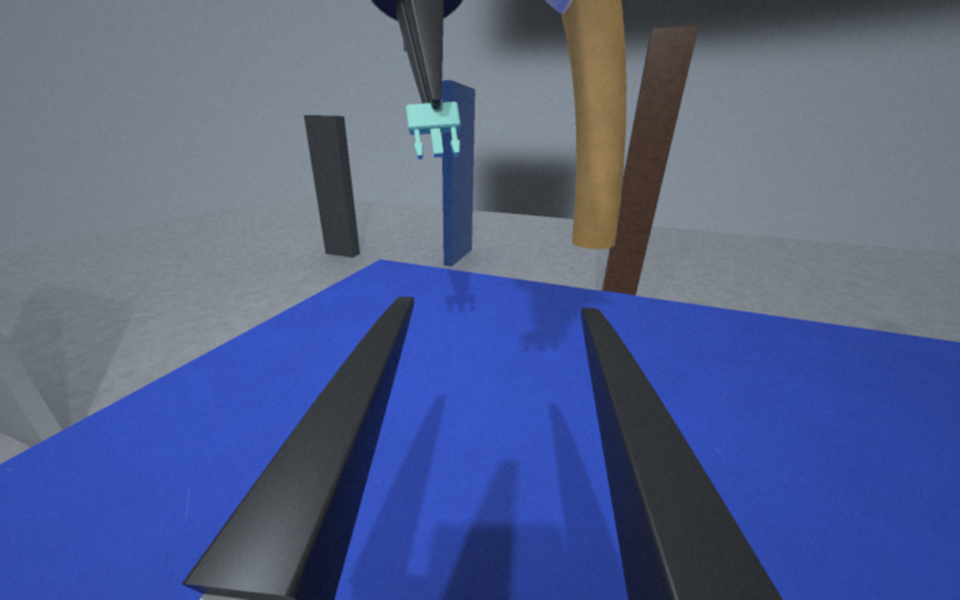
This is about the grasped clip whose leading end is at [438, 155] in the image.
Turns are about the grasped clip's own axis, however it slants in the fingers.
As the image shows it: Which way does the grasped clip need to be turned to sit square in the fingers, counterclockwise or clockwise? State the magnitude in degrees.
7 degrees clockwise
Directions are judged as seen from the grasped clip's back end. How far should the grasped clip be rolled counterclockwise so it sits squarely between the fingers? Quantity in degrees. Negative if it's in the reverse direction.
7
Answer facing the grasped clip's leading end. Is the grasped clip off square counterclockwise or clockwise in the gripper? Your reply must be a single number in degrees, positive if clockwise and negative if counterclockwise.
-7
